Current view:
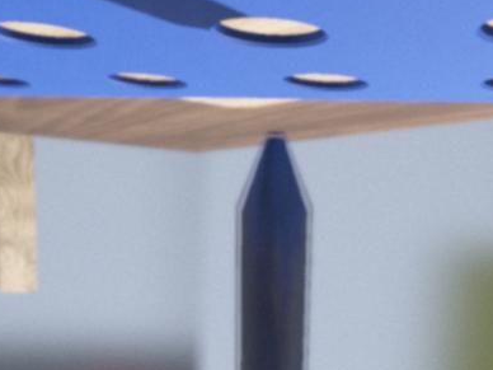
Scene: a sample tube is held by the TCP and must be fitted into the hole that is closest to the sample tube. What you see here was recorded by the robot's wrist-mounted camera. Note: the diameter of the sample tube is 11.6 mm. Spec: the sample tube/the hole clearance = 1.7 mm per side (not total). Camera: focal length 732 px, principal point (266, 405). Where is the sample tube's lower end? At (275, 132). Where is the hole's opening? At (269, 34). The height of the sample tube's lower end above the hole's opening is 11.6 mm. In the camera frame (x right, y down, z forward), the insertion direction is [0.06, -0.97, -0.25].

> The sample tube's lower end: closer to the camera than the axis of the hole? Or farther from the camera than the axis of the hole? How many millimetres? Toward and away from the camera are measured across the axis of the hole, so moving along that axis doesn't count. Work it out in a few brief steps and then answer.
Tip at (275, 132), hole at (269, 34)
Gap along the axis ≈ 11.6 mm
Pushed straight in, it lands at (280, 46)
Its miss has a component of 10.8 px farther from the camera
Scale that way ≈ 1.71 px/mm
Offset = 10.8 / 1.71 = 6.3 mm
Answer: farther, 6.3 mm
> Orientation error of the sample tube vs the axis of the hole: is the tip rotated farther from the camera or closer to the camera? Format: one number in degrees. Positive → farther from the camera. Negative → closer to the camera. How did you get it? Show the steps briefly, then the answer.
If it were straight, the sample tube would be seen about 84° from end-on
It's seen about 84° from end-on
Its rear end leans 84 - 84 = 0°
Answer: 0
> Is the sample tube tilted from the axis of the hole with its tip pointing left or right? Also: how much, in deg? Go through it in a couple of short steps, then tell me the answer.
Tip at (275, 132)
30 mm back along its center line: (272, 337)
If it were straight, that would be at (264, 336)
The difference has a component of 8.2 px right
At about 6.42 px/mm, that's 8.2 / 6.42 = 1.3 mm
Its rear end leans asin(1.3 / 30) = 2° that way, so its tip points left
Answer: left, 2°
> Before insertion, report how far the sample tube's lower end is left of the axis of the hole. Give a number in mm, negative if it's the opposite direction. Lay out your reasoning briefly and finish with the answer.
Tip at (275, 132), hole at (269, 34)
Gap along the axis ≈ 11.6 mm
Pushed straight in, it lands at (280, 46)
Its miss has a component of 11.8 px right
Scale that way ≈ 7.26 px/mm
Offset = 11.8 / 7.26 = 1.6 mm
Answer: -1.6
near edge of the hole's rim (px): (269, 19)
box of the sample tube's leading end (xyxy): [265, 131, 285, 133]
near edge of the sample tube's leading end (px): (275, 131)
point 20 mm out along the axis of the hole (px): (261, 190)
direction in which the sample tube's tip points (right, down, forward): [0.01, -0.97, -0.24]
